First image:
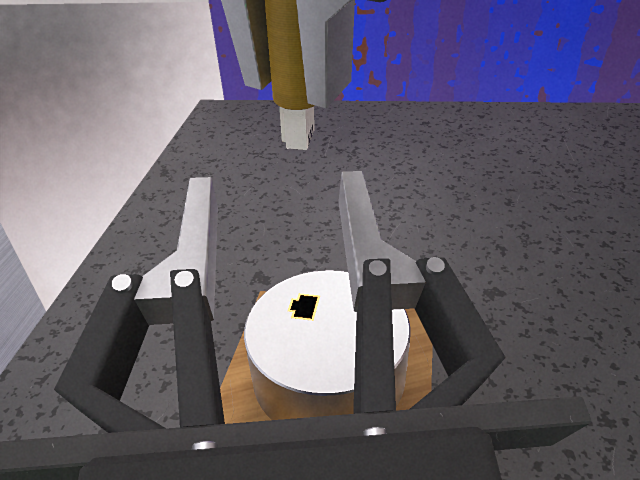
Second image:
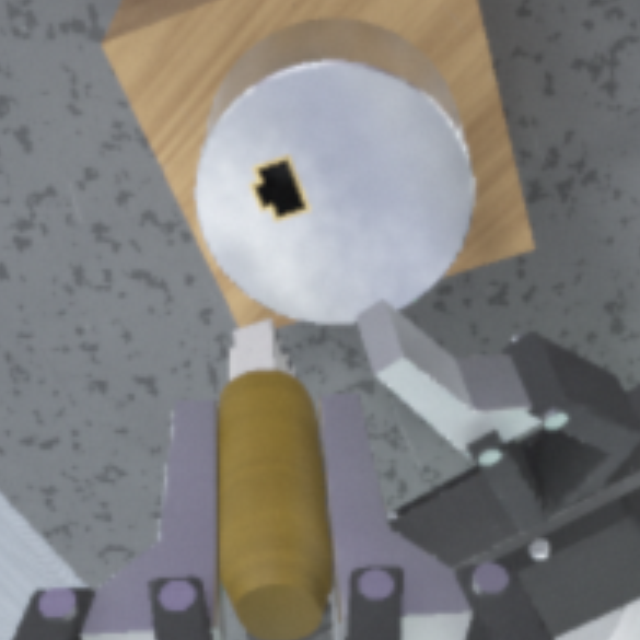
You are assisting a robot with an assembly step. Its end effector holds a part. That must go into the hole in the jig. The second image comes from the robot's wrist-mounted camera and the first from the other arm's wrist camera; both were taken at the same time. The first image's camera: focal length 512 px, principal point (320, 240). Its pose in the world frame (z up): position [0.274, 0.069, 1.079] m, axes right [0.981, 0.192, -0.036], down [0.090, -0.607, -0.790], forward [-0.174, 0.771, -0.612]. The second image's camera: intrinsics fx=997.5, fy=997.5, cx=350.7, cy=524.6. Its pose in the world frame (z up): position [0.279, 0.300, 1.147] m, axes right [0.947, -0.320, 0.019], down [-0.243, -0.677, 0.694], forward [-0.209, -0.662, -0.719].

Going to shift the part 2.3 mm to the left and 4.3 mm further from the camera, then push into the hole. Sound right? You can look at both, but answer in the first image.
Not yet. That move goes the wrong way. Tilt the part's back end 5.8 degrees further from the camera, pivoting on its leading end. Shift the part 2.3 mm to the left and 4.3 mm nearer to the camera. Then guide it straight in.
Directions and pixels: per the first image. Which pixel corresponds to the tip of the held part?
(300, 139)
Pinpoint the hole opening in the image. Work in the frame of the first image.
(305, 306)
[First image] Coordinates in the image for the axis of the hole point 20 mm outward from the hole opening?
(303, 268)
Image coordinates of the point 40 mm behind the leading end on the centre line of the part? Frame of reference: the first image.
(294, 9)
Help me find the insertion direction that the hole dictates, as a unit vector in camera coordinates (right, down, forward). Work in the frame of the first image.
[0.04, 0.79, 0.61]
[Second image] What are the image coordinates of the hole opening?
(282, 189)
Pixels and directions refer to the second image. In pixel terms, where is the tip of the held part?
(265, 349)
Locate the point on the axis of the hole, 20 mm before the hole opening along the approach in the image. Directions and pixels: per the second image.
(279, 232)
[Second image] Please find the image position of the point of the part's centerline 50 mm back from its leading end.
(277, 579)
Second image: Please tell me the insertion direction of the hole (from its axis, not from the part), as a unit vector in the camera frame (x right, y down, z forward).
[-0.02, -0.69, 0.72]
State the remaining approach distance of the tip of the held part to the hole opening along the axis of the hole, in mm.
70.4 mm
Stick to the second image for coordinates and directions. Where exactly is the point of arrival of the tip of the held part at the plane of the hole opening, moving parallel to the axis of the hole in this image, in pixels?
(278, 168)
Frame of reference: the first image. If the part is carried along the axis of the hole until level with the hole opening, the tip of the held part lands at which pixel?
(311, 298)
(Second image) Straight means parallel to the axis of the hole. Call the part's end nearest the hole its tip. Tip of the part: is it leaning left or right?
Left.
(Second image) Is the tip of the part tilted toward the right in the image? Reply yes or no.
no
